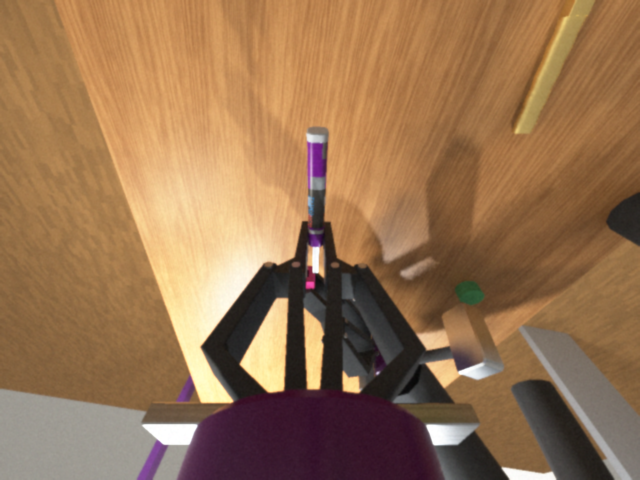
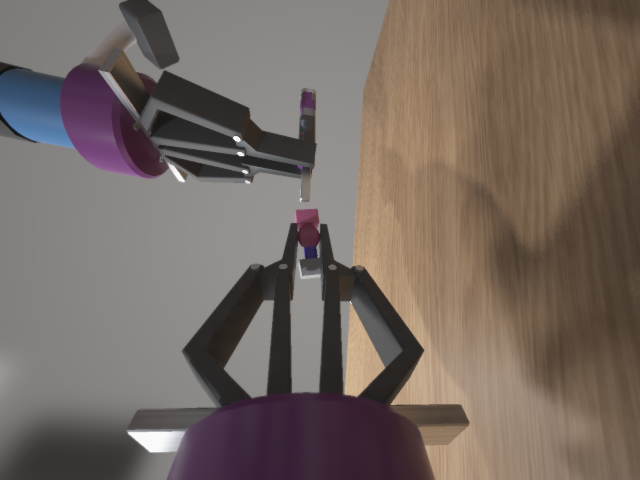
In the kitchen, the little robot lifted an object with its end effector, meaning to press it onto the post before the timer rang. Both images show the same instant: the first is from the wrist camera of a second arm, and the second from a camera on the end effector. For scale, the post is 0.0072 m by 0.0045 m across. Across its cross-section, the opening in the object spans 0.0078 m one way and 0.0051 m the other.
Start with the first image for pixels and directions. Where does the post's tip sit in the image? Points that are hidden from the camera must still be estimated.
(315, 269)

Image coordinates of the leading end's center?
(306, 273)

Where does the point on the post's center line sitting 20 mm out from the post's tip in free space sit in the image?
(315, 284)

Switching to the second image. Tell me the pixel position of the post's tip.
(305, 200)

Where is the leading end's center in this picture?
(306, 213)

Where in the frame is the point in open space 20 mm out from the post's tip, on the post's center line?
(304, 224)

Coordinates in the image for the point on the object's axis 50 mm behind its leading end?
(313, 275)

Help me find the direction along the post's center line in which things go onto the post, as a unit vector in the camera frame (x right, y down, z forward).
[0.00, -0.94, 0.33]

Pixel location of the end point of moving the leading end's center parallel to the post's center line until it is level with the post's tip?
(306, 205)

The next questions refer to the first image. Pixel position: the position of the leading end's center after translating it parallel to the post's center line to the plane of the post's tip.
(306, 268)

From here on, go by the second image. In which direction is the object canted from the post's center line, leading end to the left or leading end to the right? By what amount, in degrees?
Left, 7.4°

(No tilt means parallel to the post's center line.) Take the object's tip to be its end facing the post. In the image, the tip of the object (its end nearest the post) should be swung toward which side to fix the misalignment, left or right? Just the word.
right

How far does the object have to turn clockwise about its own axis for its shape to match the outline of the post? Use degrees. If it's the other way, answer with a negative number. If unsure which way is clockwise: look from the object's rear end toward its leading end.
1.0

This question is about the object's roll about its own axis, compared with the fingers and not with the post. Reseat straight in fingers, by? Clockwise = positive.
-4.8°

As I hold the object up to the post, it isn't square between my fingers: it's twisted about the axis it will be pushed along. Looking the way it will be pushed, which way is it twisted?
Clockwise

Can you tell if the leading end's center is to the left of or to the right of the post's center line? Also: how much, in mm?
Right, 1.0 mm

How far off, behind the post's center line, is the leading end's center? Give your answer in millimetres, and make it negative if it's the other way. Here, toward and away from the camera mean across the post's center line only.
8.1

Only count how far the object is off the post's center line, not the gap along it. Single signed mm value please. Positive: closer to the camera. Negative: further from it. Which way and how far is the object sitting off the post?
-8.1
